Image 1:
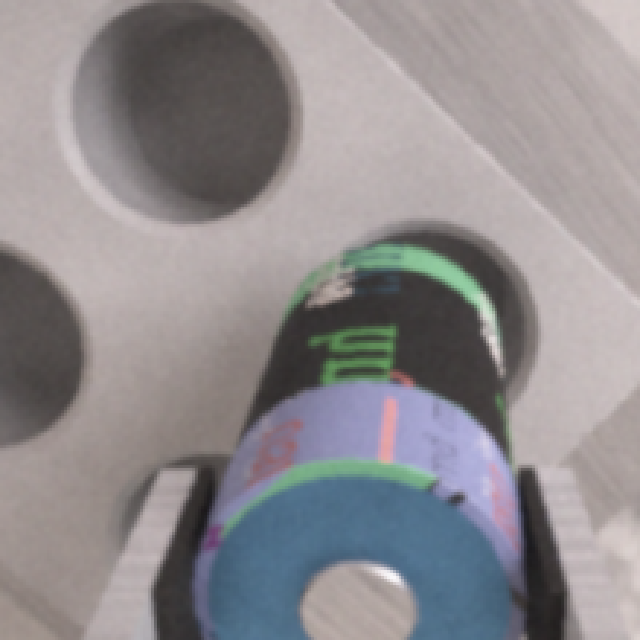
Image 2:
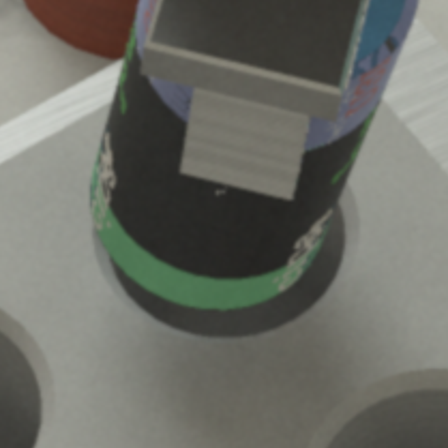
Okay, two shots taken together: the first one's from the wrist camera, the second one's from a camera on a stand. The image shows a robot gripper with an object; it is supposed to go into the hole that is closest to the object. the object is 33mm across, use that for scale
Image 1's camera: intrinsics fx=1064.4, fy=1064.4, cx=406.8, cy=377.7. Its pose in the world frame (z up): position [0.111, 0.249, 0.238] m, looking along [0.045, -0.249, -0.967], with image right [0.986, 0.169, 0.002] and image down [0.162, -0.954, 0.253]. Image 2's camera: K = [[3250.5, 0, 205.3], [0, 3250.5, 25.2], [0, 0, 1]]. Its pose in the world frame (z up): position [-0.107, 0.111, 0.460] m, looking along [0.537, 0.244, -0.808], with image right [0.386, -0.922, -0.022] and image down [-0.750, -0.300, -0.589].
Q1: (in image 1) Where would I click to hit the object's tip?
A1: (389, 348)
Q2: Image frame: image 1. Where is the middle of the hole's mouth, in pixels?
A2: (421, 337)
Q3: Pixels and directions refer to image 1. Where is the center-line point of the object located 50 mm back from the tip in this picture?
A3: (366, 541)
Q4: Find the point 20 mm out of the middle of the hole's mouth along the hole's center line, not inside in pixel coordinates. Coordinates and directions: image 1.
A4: (424, 367)
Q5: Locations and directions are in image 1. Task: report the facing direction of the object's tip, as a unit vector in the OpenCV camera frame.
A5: [0.03, -0.44, 0.90]
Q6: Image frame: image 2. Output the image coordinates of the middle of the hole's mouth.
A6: (226, 227)
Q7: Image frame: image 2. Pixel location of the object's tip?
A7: (207, 203)
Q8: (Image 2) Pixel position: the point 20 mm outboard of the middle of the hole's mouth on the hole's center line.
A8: (223, 148)
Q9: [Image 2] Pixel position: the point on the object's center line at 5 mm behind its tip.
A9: (213, 186)
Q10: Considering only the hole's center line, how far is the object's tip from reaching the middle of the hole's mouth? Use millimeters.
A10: 13.3 mm
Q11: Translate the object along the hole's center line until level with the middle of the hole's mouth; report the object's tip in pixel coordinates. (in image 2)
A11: (209, 255)
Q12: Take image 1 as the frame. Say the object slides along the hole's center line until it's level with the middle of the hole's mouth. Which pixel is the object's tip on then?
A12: (390, 330)
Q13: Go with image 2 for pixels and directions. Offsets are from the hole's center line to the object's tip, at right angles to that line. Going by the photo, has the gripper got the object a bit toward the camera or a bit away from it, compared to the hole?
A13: A bit toward the camera, 4.5 mm.
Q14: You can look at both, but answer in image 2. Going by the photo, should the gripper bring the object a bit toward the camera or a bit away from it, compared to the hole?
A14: A bit away from the camera, 4.5 mm.
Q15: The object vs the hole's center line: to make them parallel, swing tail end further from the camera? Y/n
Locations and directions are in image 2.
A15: Yes
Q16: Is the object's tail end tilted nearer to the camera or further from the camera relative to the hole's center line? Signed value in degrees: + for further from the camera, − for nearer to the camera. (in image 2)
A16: -5.0
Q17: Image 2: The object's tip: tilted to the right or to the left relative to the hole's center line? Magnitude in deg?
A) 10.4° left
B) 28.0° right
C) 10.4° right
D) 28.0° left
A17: A
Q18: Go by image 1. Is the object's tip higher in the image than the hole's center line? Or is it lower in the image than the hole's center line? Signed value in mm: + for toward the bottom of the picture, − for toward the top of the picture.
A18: -1.2
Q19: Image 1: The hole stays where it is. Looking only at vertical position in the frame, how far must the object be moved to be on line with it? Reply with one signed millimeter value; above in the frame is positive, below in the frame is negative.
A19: -1.2 mm
